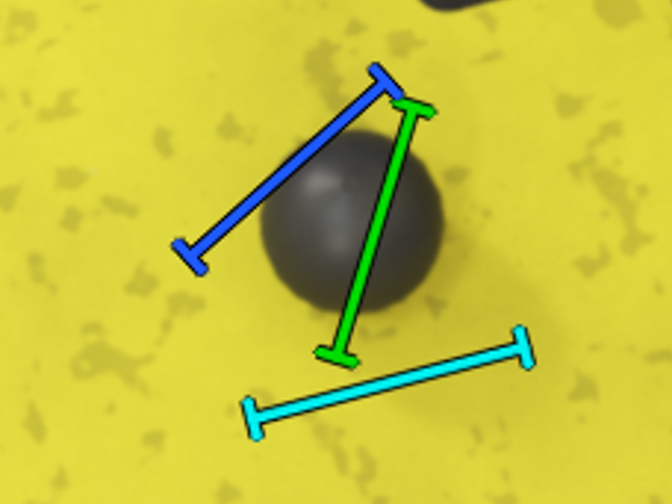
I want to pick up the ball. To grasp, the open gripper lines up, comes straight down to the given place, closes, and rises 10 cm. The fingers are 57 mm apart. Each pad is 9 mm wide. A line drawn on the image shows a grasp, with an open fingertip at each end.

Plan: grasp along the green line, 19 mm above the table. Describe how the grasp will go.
It's held firmly, and lifts cleanly.
